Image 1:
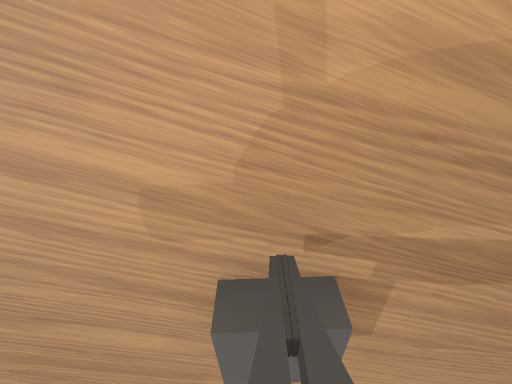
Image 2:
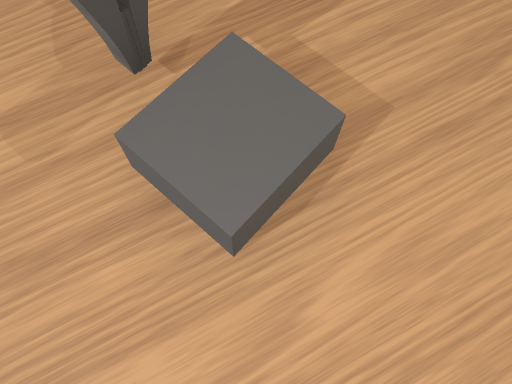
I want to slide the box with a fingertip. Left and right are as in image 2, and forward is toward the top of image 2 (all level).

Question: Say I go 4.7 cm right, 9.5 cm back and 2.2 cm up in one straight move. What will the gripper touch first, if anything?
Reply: The box
